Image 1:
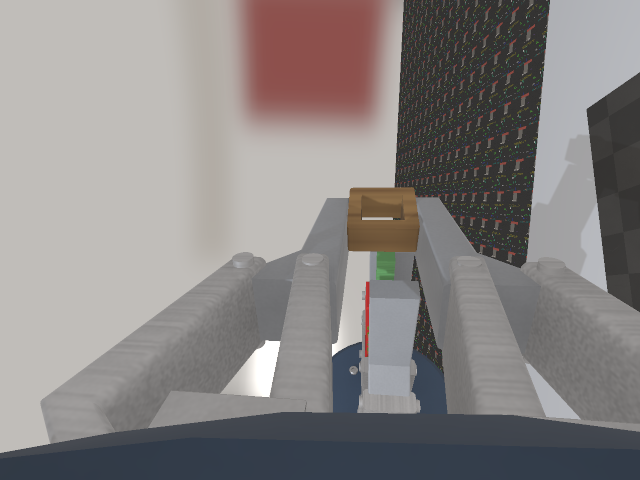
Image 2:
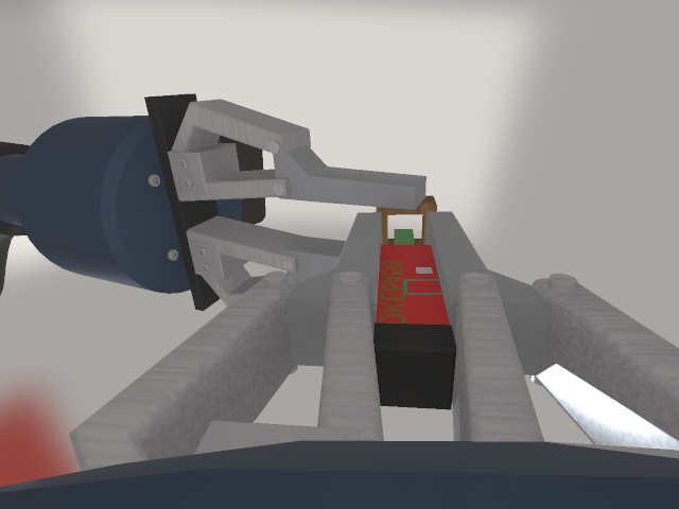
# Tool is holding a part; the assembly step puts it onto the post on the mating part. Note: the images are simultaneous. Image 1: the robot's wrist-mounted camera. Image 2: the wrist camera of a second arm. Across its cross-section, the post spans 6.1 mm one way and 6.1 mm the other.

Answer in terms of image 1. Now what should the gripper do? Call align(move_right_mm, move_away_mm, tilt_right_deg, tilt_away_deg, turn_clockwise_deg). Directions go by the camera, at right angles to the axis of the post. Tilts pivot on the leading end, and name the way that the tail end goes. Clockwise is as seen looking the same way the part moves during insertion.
align(2.0, -1.1, 0, 0, 0)
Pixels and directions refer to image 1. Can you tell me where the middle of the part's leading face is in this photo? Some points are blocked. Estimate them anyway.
[381, 230]
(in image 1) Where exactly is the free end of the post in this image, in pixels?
[386, 254]
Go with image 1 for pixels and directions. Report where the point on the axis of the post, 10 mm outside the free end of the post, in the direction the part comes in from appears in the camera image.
[387, 233]
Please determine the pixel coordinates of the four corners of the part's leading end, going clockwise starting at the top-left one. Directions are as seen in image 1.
[350, 210], [411, 210], [416, 252], [347, 251]
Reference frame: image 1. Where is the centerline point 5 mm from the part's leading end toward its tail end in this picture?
[381, 218]
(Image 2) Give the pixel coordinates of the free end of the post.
[403, 237]
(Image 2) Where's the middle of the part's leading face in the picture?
[405, 232]
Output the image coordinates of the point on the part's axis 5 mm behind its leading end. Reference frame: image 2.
[405, 227]
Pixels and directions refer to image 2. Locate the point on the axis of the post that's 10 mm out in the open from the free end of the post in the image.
[402, 227]
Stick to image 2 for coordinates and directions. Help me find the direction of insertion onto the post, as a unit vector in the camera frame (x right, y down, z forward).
[-0.12, 0.42, -0.90]
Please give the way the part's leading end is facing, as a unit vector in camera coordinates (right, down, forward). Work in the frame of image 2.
[-0.12, 0.41, -0.90]
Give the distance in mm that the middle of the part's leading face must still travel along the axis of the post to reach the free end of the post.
10 mm
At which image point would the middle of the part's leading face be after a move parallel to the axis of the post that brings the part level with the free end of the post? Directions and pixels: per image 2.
[406, 243]
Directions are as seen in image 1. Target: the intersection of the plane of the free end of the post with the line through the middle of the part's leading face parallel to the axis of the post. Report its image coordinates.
[380, 252]
